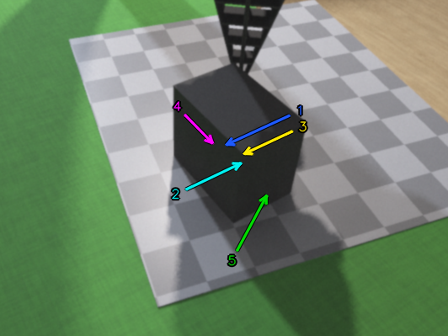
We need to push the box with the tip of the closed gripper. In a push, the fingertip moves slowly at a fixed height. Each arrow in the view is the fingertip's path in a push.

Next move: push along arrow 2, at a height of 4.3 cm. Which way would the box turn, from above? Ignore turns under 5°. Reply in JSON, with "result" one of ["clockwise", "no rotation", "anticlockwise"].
{"result": "anticlockwise"}
